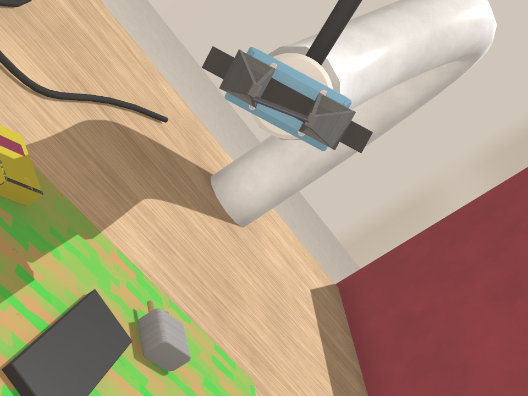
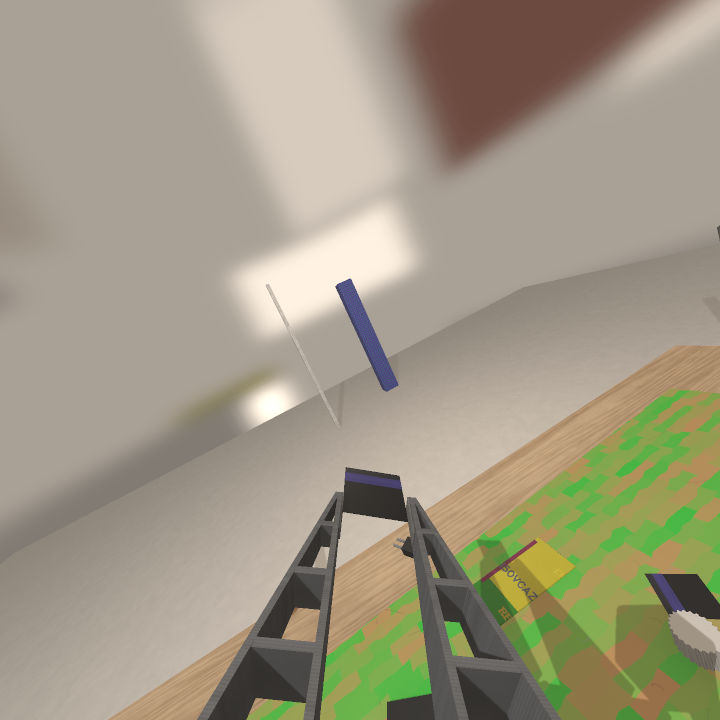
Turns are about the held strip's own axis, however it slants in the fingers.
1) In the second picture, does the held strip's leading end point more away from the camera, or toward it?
away

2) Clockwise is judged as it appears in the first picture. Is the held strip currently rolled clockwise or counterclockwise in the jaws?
counterclockwise

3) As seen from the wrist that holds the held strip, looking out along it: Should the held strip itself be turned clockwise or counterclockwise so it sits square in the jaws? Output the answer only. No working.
counterclockwise

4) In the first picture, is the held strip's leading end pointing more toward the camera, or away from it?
toward
